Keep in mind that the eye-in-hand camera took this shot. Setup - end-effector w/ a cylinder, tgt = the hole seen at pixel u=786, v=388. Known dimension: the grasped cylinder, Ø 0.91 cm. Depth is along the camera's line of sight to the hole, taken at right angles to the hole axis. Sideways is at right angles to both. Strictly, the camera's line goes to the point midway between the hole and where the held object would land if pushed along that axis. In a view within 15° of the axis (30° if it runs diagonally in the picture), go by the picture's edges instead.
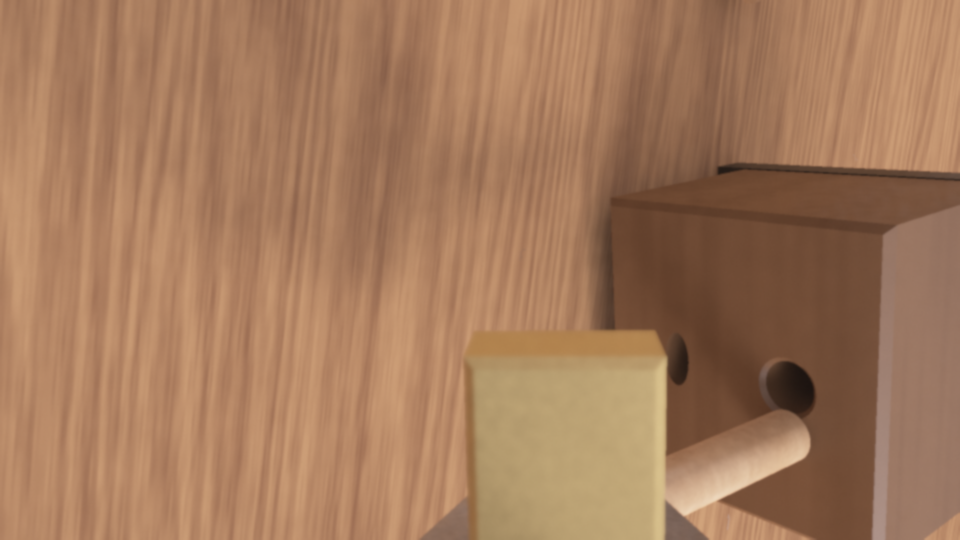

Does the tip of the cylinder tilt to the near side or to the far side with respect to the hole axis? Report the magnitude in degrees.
near side, 1°

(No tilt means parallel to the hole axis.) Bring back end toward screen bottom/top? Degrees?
Toward screen bottom, 2°

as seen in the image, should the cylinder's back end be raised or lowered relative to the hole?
it should be lowered.

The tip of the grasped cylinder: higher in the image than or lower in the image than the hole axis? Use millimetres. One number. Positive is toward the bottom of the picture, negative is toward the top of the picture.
6.9

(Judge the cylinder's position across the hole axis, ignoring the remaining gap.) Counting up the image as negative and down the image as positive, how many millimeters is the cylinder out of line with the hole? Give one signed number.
+6.9 mm

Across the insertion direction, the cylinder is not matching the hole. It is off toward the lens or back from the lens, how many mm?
Back from the lens, 4.8 mm.
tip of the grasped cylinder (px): (786, 435)
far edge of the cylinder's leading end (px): (768, 443)
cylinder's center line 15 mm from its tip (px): (730, 460)
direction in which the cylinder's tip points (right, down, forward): [0.81, -0.17, 0.56]

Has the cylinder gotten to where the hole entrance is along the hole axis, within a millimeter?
yes
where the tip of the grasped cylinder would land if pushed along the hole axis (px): (787, 434)
